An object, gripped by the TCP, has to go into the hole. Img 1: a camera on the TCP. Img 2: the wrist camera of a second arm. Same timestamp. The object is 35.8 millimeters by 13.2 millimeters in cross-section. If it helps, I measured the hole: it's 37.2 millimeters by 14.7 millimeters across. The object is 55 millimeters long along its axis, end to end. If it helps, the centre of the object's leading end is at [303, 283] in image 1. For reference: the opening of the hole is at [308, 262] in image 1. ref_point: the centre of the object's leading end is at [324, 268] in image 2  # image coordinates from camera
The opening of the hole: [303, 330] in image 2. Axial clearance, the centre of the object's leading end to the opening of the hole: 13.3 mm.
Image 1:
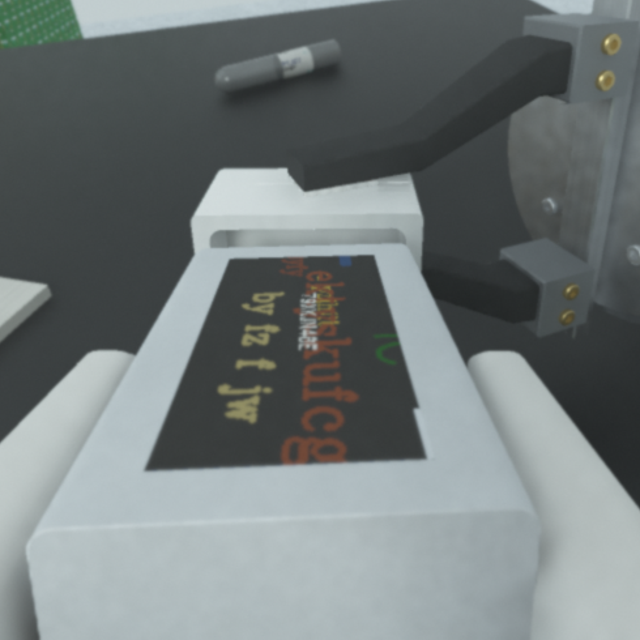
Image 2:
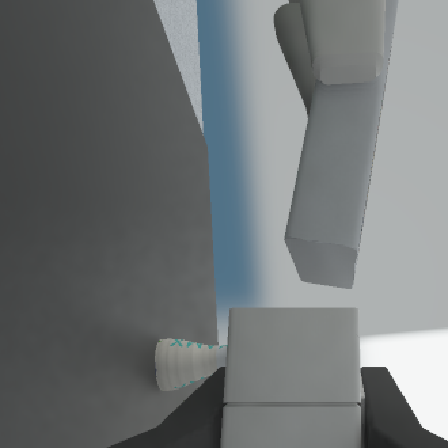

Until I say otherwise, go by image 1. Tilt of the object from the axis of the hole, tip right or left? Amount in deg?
Left, 2 degrees

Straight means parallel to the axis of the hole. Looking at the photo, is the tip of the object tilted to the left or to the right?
To the left.

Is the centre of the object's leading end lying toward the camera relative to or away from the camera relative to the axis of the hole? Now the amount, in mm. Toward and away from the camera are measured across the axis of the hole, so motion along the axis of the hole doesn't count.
Toward, 4 mm

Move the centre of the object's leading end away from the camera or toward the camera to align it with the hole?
Away

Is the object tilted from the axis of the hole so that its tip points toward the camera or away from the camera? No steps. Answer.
Away

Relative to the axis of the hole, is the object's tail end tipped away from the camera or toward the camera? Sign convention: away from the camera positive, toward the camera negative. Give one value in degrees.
-10

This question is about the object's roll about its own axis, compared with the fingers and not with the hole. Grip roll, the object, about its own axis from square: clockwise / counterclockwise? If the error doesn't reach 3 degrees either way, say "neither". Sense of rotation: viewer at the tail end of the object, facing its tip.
neither

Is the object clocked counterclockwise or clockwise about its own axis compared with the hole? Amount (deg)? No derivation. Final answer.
0 degrees

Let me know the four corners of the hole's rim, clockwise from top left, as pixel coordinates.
[208, 229], [406, 228], [404, 294], [215, 295]

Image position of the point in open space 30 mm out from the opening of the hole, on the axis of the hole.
[294, 373]

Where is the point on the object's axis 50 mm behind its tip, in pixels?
[293, 538]

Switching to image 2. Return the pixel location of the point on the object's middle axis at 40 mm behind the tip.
[353, 102]

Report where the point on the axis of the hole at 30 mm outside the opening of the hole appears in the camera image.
[306, 197]

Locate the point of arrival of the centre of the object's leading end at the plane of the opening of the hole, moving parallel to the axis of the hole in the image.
[323, 330]

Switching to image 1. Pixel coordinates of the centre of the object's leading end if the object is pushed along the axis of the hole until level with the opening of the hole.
[308, 244]

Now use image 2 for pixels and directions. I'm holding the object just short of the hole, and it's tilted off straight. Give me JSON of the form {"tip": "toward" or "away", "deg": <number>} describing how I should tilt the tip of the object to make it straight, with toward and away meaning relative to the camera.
{"tip": "toward", "deg": 4}
